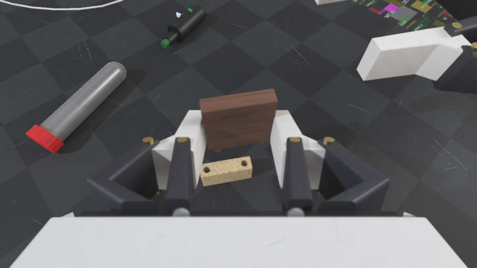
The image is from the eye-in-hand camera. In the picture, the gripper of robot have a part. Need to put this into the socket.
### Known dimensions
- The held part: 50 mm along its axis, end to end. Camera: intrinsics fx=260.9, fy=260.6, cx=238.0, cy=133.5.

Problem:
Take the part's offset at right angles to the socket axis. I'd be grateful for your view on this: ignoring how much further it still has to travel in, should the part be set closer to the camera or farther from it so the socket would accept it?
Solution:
closer
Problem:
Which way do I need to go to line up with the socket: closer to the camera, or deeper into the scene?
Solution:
Closer to the camera.
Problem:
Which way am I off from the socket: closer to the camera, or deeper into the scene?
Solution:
Deeper into the scene.
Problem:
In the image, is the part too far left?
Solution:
No
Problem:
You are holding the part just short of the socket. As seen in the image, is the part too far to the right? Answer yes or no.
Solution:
Yes
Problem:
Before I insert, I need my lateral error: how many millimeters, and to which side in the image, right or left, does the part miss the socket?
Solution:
9.5 mm, right
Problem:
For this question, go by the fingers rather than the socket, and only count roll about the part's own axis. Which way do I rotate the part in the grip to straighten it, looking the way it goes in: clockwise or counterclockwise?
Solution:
clockwise
